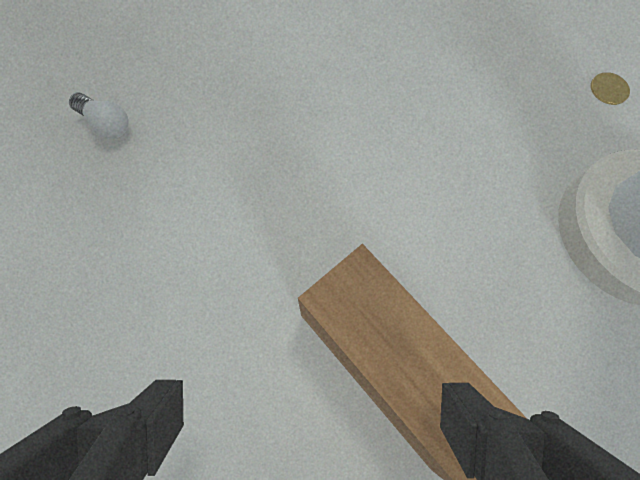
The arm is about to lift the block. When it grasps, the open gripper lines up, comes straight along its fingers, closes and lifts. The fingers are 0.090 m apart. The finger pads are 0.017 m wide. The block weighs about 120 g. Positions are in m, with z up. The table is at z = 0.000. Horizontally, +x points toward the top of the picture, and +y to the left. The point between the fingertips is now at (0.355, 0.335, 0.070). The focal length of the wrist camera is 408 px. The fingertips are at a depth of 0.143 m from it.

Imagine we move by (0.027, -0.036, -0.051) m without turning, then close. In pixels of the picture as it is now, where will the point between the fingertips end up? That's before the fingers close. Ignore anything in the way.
(386, 338)

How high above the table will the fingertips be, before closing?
0.019 m

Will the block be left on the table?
No

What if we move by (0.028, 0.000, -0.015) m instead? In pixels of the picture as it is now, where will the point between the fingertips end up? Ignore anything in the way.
(313, 327)

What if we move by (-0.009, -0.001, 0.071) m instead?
(317, 478)
